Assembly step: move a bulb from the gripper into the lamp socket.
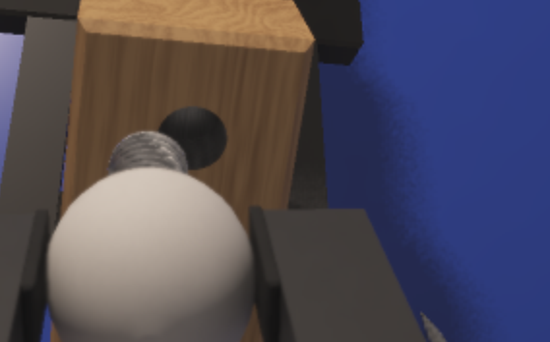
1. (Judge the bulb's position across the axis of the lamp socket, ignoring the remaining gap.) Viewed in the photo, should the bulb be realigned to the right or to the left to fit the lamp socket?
Right

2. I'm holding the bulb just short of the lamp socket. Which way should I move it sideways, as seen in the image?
Right.

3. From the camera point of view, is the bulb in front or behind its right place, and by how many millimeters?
In front, 7.7 mm

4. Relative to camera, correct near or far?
Far
